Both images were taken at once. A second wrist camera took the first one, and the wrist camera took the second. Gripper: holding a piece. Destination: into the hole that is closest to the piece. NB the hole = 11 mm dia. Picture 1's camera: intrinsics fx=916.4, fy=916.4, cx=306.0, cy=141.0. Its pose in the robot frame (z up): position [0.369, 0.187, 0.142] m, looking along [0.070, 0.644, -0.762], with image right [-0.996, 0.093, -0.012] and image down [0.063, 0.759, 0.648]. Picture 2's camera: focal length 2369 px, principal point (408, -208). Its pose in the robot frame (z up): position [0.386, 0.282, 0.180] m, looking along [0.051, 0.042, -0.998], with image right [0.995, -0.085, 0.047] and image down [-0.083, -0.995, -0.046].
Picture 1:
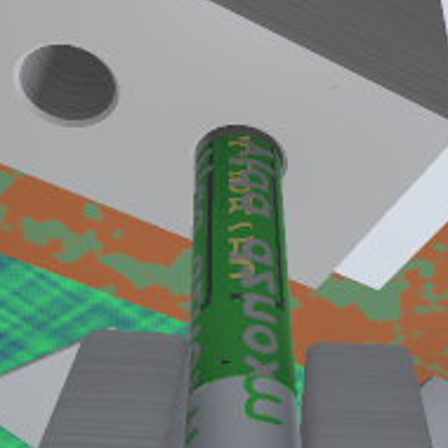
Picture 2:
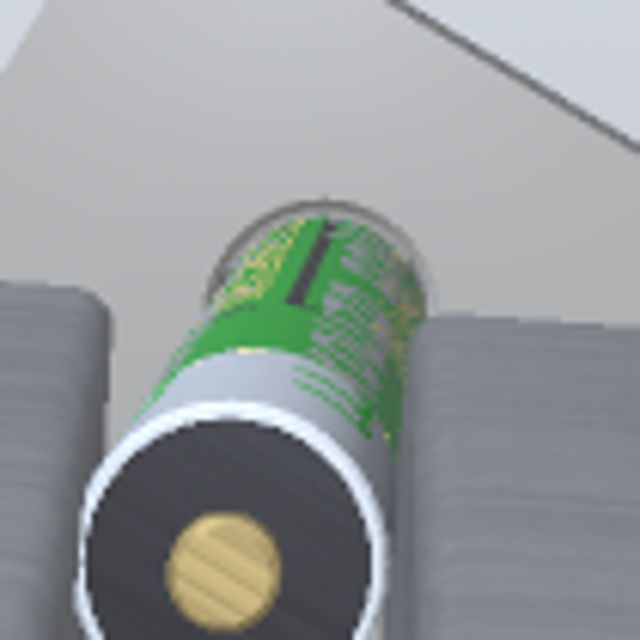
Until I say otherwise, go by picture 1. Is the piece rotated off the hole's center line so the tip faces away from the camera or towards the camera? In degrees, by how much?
Away, 1 deg

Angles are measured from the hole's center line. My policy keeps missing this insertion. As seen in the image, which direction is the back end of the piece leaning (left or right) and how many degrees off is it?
Right, 5 degrees

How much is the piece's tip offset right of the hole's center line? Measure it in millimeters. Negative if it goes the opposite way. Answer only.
0
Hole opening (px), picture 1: (238, 162)
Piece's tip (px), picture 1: (237, 165)
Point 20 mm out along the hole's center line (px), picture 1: (225, 286)
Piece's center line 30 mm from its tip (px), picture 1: (241, 367)
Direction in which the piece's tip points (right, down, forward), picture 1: [-0.07, -0.64, 0.76]
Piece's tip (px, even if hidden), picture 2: (322, 319)
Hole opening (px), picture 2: (321, 318)
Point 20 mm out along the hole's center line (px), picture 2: (326, 400)
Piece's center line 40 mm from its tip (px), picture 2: (240, 532)
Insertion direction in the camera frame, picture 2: [-0.05, 0.05, 1.00]
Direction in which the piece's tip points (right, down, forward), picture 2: [0.03, 0.04, 1.00]
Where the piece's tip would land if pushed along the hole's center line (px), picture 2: (322, 317)
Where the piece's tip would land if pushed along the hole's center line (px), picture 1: (238, 162)
